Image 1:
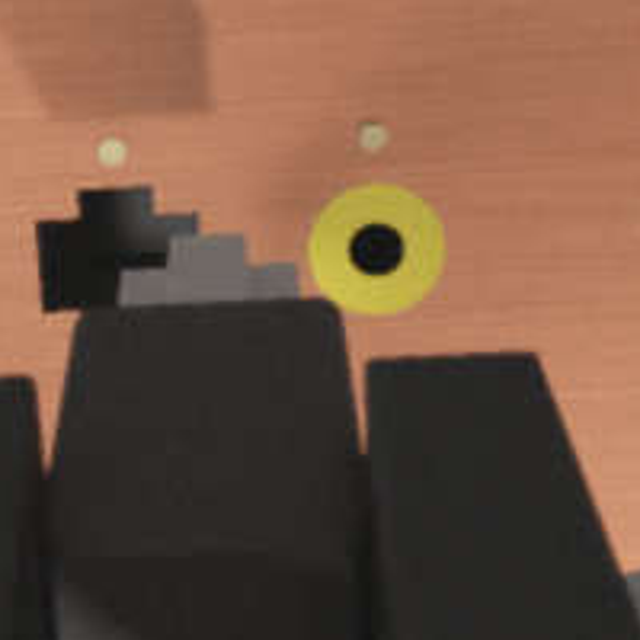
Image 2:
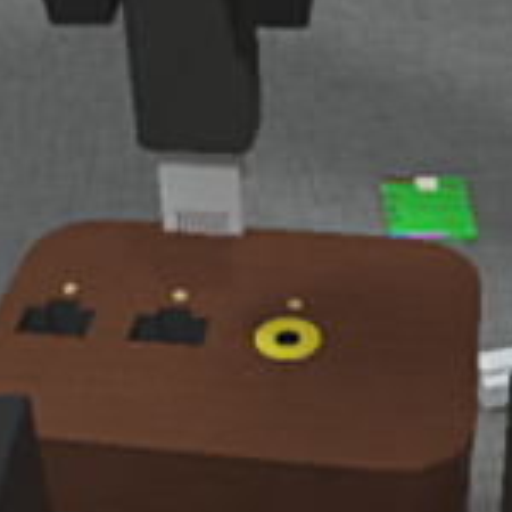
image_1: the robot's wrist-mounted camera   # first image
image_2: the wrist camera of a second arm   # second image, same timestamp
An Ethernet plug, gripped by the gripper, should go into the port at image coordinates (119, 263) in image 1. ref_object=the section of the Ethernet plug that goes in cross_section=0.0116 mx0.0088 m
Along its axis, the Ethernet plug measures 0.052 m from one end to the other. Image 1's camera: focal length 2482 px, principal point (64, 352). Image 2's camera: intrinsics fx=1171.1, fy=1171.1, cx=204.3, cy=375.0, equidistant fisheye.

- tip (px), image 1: (212, 312)
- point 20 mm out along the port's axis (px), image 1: (108, 347)
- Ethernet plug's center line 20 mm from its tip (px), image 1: (211, 416)
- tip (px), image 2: (207, 221)
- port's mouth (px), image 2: (168, 329)
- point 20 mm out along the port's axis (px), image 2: (158, 224)
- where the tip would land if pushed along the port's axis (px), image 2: (214, 325)
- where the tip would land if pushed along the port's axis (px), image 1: (213, 232)
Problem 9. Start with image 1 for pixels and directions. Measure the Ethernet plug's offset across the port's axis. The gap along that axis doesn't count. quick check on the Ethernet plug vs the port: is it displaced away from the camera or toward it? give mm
toward the camera, 3 mm
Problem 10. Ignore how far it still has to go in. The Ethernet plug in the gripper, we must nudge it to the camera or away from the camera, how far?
Away from the camera, 3 mm.
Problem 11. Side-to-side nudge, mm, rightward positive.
-7 mm
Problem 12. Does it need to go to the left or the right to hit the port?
left
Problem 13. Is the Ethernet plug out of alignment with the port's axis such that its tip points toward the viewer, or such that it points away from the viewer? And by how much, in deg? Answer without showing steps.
0°
